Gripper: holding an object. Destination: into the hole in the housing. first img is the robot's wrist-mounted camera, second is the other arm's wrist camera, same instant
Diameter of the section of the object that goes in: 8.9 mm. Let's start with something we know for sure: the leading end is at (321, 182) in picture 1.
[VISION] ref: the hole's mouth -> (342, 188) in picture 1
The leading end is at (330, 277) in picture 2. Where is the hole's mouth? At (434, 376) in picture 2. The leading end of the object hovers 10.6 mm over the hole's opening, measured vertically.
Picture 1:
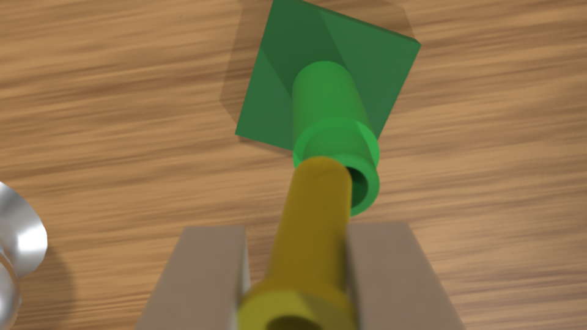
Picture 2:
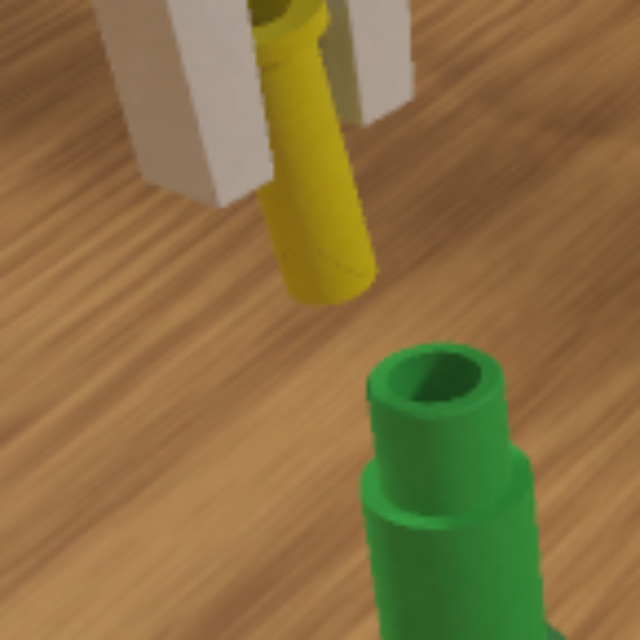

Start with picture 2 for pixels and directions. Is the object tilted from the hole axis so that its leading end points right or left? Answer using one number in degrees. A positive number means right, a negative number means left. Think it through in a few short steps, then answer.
Leading end at (330, 277)
20 mm back along its center line: (278, 93)
If it were straight, that would be at (302, 78)
The difference has a component of 24.9 px left
At about 11.31 px/mm, that's 24.9 / 11.31 = 2.2 mm
Its tail end leans asin(2.2 / 20) = 6° that way, so its leading end points right
So: 6

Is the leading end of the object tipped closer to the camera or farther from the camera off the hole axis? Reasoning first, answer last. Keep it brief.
Leading end at (330, 277)
20 mm back along its center line: (278, 93)
If it were straight, that would be at (302, 78)
The difference has a component of 9.7 px closer to the camera
At about 4.94 px/mm, that's 9.7 / 4.94 = 2.0 mm
Its tail end leans asin(2.0 / 20) = 6° that way, so its leading end points farther from the camera
So: farther

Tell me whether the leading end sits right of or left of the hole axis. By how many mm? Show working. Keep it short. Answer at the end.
Leading end at (330, 277), hole at (434, 376)
Gap along the axis ≈ 10.6 mm
Pushed straight in, it lands at (344, 373)
Its miss has a component of 88.7 px left
Scale that way ≈ 10.28 px/mm
Offset = 88.7 / 10.28 = 8.6 mm
So: left, 8.6 mm

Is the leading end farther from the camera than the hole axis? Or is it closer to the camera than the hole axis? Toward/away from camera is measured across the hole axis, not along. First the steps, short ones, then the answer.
Picture 2: leading end at (330, 277), hole at (434, 376)
Picture 1: leading end at (321, 182), hole at (342, 188)
Let g be the gap along the axis, d the offset away from picture 2's camera, and s the offset to the right in picture 2
s ≈ -8.6 mm
In picture 2 it looks 10.2 mm out along the axis: 0.85 g + 0.52 d + 0.01 s = 10.2
In picture 1 it looks -2.9 mm across the axis (right is positive): 0.83 d + 0.56 s = -2.9
Solving: g = 10.7 mm, d = 2.3 mm
So: farther
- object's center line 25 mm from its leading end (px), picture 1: (299, 311)
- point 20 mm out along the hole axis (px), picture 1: (357, 265)
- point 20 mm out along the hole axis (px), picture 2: (413, 190)
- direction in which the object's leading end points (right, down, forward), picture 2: [0.12, 0.66, 0.75]
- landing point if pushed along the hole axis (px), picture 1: (317, 150)
